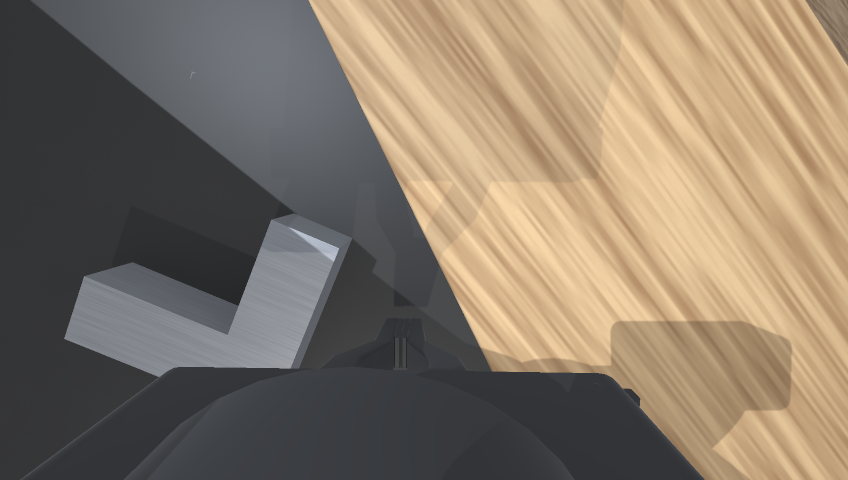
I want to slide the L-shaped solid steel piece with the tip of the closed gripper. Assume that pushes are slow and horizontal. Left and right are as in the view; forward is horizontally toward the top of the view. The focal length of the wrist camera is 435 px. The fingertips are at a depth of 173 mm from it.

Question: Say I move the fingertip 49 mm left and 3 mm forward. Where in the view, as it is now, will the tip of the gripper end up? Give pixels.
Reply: (281, 324)

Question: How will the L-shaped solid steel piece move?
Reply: It slides along with almost no turn.

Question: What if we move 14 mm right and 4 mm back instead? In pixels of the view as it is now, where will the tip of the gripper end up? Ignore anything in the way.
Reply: (438, 343)

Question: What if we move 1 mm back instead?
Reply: (404, 335)
